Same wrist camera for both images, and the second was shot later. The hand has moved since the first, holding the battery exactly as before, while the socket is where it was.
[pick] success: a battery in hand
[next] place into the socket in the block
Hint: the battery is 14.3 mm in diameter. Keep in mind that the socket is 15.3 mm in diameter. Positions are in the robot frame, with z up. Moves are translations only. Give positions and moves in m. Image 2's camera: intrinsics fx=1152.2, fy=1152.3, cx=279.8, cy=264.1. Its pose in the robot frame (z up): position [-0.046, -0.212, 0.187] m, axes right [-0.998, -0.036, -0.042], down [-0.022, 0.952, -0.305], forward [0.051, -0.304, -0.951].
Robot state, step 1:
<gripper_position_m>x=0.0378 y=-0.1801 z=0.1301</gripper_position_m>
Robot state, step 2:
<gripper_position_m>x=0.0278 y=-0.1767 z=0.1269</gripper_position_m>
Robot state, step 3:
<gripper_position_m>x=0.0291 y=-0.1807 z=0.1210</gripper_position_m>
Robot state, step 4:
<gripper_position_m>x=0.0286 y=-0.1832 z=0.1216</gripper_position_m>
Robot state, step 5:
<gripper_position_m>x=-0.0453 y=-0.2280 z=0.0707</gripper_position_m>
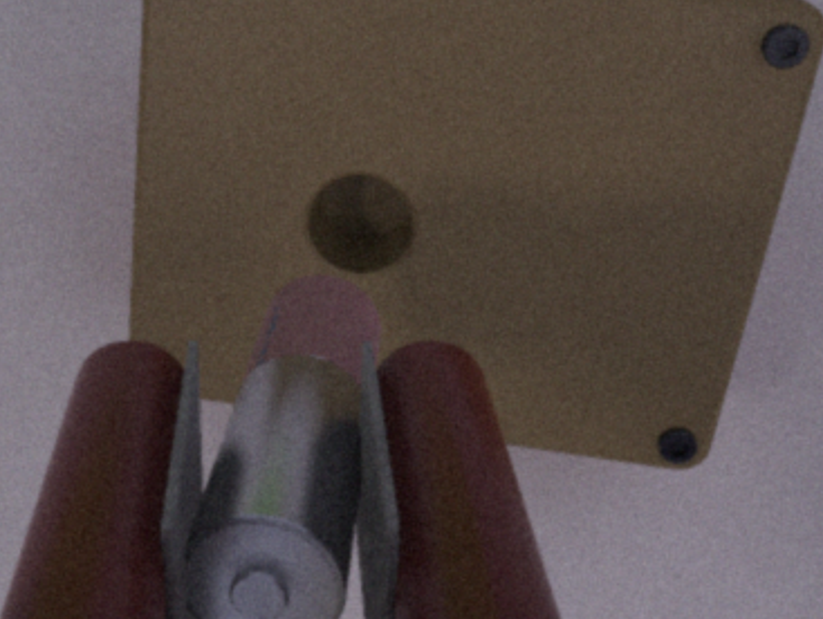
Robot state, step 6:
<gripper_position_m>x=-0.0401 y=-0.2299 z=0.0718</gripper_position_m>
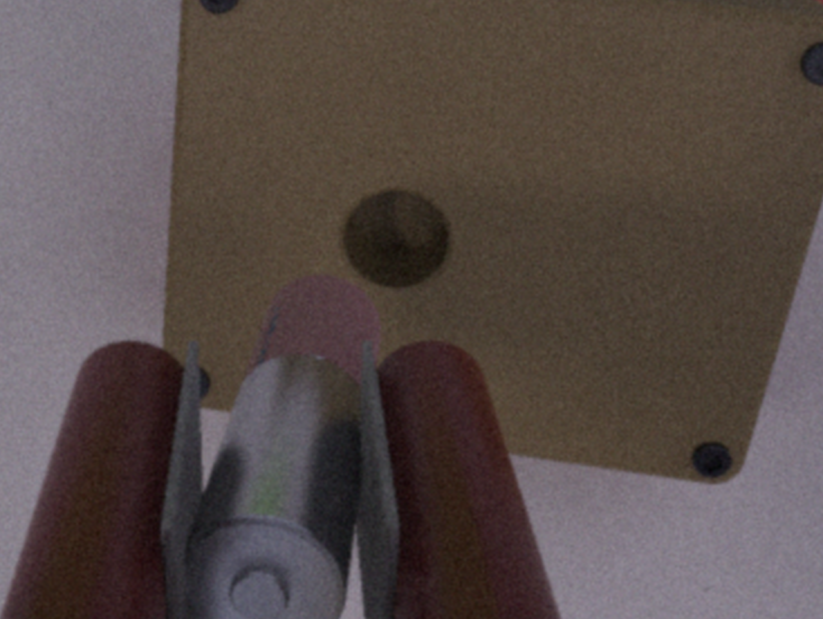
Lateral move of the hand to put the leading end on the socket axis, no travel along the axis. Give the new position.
x=-0.0478 y=-0.2297 z=0.0724

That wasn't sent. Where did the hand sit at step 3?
x=0.0291 y=-0.1807 z=0.1210
